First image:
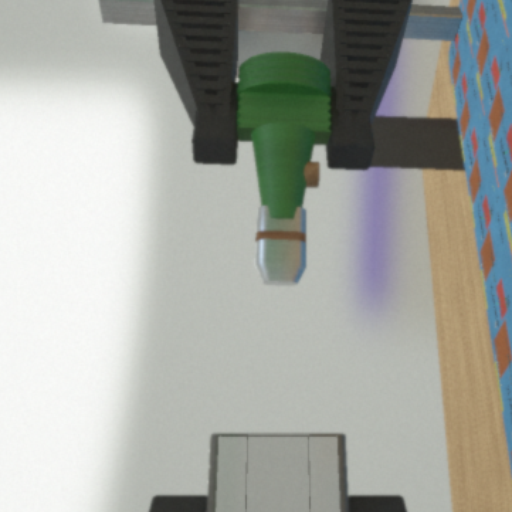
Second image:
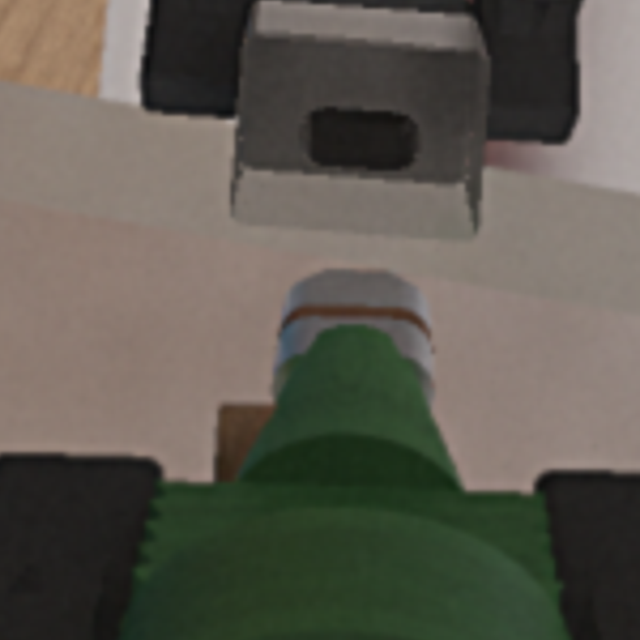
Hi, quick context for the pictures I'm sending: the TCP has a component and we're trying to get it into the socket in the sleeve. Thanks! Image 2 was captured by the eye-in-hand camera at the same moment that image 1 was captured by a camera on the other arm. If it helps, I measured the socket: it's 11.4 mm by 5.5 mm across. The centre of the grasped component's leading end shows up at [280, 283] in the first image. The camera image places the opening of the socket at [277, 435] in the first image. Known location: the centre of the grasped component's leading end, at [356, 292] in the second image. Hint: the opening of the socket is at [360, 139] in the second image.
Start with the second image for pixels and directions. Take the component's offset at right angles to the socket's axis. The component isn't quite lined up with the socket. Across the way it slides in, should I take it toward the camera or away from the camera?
toward

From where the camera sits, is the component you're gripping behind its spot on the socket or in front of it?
Behind

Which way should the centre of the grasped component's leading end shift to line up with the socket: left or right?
Right

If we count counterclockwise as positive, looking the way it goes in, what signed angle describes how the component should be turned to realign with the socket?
-3°

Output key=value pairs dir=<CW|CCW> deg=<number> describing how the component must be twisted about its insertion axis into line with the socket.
dir=CW deg=3

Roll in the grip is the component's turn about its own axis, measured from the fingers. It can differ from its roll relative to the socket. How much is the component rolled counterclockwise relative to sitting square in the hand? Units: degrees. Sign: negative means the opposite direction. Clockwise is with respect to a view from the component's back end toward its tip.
0

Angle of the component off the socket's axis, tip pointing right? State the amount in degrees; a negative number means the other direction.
1
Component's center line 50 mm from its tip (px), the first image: [284, 84]
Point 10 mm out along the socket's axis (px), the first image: [277, 377]
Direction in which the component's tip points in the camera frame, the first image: [-0.02, 0.90, -0.43]
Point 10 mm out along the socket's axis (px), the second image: [361, 175]
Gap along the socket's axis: 29.1 mm
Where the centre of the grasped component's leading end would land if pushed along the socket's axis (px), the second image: [353, 164]
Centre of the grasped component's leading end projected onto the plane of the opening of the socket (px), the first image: [280, 435]
